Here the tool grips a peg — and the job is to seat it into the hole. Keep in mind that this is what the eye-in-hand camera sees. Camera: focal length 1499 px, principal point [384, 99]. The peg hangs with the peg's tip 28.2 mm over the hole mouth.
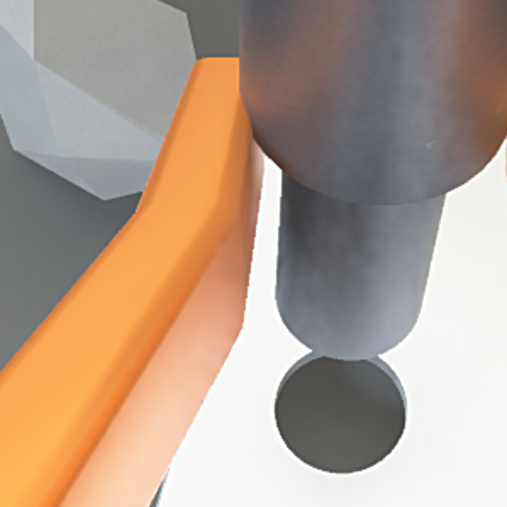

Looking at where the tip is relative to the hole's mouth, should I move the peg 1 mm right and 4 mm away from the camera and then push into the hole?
Not yet. That move goes the wrong way. Tilt the peg's back end 6 deg towards the camera, pivoting on its tip. Move the peg 1 mm right and 4 mm towards the camera. Then guide it straight in.
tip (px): [348, 293]
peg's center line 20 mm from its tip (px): [362, 197]
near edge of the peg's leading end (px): [341, 359]
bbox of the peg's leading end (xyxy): [275, 230, 422, 359]
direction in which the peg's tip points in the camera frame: [-0.09, 0.60, 0.80]
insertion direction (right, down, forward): [-0.07, 0.51, 0.85]
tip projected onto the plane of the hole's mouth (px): [338, 380]
